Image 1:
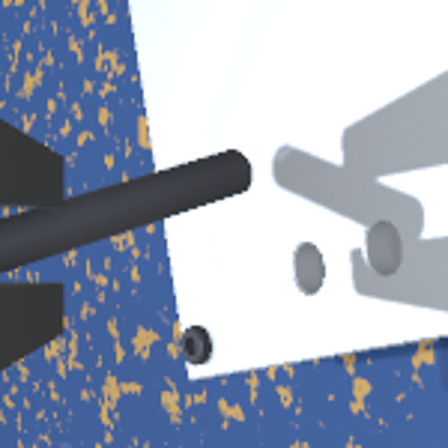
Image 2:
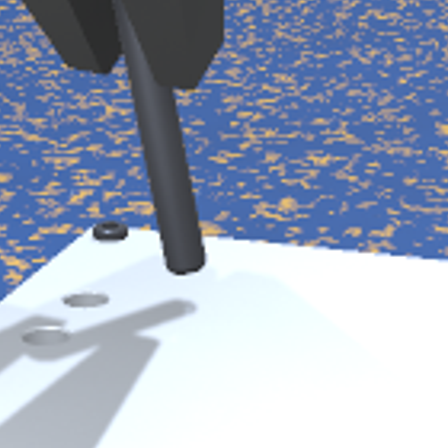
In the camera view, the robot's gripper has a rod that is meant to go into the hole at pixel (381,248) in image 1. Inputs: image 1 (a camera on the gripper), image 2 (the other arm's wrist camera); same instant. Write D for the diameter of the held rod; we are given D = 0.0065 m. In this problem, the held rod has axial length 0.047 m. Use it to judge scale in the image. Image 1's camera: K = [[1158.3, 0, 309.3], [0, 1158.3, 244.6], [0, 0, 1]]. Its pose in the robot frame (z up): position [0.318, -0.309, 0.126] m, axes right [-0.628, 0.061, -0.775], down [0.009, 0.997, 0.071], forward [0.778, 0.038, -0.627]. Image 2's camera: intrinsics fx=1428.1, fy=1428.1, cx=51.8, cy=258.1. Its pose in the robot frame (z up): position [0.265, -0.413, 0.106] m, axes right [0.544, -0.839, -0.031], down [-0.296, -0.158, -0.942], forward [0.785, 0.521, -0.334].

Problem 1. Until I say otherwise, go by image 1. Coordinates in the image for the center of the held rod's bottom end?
x=243, y=169
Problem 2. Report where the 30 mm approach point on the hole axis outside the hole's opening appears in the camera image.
x=190, y=267
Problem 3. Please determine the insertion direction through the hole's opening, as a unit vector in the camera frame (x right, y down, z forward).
[0.78, -0.07, 0.63]
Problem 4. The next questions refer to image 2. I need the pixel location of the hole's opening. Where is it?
x=45, y=335
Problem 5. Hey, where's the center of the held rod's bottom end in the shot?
x=187, y=270
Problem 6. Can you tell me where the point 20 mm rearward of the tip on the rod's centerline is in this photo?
x=163, y=147
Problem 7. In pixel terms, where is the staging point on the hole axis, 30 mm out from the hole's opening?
x=39, y=142
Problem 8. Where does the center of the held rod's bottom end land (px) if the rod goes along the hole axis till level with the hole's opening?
x=187, y=300
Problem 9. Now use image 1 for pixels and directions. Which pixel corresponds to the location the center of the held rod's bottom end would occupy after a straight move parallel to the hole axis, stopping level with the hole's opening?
x=271, y=168
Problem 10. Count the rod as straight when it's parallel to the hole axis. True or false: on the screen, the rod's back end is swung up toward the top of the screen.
False
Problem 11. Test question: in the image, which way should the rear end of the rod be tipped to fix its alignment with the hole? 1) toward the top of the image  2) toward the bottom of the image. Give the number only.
1
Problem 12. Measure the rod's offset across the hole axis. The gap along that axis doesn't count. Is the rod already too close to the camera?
No
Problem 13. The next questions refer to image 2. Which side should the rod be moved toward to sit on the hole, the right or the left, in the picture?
left
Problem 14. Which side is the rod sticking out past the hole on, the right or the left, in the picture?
right
